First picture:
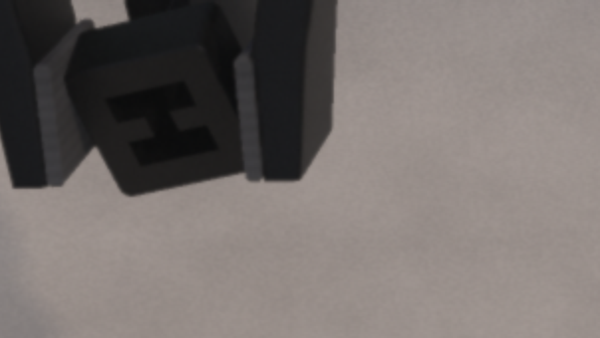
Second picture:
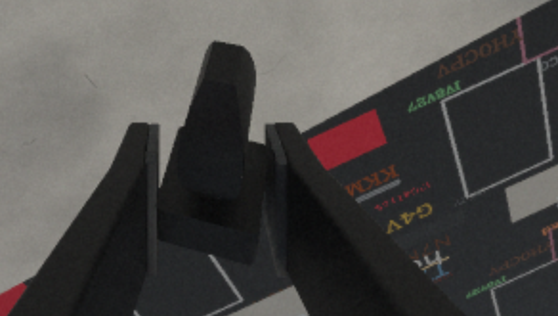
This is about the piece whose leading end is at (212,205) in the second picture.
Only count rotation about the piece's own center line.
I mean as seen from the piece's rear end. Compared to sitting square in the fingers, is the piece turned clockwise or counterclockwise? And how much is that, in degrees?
14 degrees clockwise
